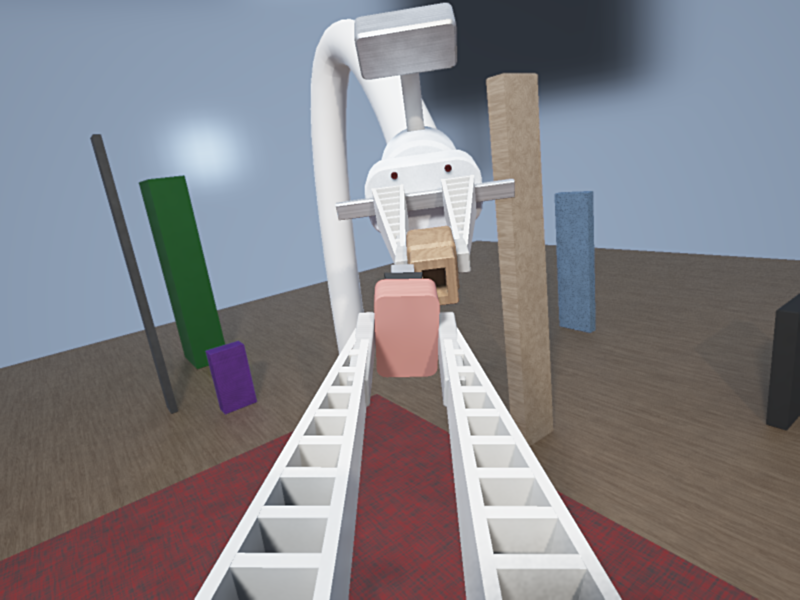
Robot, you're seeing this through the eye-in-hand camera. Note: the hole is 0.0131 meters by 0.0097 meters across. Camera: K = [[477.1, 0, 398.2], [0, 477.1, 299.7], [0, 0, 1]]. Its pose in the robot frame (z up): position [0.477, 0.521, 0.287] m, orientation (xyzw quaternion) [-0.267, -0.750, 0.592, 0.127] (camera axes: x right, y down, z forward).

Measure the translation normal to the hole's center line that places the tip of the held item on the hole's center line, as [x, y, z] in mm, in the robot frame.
[-11.0, 6.9, -4.2]
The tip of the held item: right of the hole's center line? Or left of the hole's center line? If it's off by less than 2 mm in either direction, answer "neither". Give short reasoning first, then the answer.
Leading end at [402, 277], hole at [435, 283]
Gap along the axis ≈ 0.3 mm
Pushed straight in, it lands at [402, 277]
Its miss has a component of 32.2 px left
Scale that way ≈ 2.45 px/mm
Offset = 32.2 / 2.45 = 13.1 mm
Answer: left
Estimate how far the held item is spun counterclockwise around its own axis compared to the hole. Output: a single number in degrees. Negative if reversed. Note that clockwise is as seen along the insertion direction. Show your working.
Across its leading end, its midline runs from [392, 277] to [412, 277]
Matched to the hole, that would run from [392, 279] to [412, 276]
So it's rolled about 7° clockwise
Answer: -7
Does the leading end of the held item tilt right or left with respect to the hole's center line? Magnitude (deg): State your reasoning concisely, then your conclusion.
Leading end at [402, 277]
30 mm back along its center line: [405, 313]
If it were straight, that would be at [401, 313]
The difference has a component of 3.2 px right
At about 2.84 px/mm, that's 3.2 / 2.84 = 1.1 mm
Its tail end leans asin(1.1 / 30) = 2° that way, so its leading end points left
Answer: left, 2°
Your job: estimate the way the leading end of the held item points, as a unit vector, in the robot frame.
[-0.54, -0.81, 0.21]
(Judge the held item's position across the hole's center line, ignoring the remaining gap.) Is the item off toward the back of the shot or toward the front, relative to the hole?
Toward the front
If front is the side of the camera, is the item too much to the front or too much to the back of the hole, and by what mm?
Too much to the front, 3.5 mm.
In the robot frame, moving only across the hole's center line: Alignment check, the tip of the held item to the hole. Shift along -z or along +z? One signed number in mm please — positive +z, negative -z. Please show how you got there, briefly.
Move right ≈ 13.1 mm, along [-0.82, 0.58, -0.06]
Move farther from the camera ≈ 3.5 mm, along [-0.07, -0.20, -0.98]
z: 13.1 × -0.06 + 3.5 × -0.98 = -4.2 mm
Answer: -4.2
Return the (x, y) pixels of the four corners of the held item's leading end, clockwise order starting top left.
[392, 264], [412, 264], [412, 290], [392, 290]
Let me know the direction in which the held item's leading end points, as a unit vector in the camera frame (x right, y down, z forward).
[-0.02, -0.46, 0.89]
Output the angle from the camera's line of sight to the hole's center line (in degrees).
26°
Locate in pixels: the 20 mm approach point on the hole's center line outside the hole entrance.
[437, 306]
